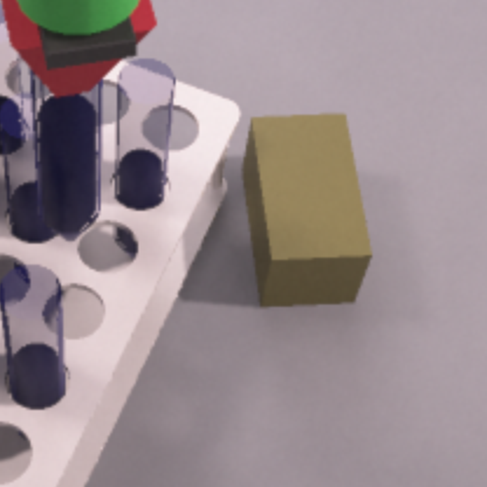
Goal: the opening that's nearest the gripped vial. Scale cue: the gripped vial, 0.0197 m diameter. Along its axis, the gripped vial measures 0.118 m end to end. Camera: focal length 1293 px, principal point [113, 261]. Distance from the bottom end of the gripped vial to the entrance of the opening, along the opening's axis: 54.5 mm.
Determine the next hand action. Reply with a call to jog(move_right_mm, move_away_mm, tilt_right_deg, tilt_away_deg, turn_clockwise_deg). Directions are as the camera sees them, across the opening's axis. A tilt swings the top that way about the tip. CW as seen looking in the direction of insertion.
jog(0.6, 0.6, 0, 0, 0)

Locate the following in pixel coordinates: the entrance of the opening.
[73, 311]

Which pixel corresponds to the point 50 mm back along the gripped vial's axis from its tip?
[68, 147]

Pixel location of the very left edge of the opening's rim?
[42, 312]

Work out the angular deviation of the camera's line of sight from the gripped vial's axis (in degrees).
31°

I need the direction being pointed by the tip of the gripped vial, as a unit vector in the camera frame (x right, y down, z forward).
[-0.02, 0.50, 0.87]

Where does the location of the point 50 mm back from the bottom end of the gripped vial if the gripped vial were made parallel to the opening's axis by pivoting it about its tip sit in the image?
[67, 147]

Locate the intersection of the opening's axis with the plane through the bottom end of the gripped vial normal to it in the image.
[71, 233]

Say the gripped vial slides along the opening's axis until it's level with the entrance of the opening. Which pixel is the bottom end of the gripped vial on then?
[71, 312]
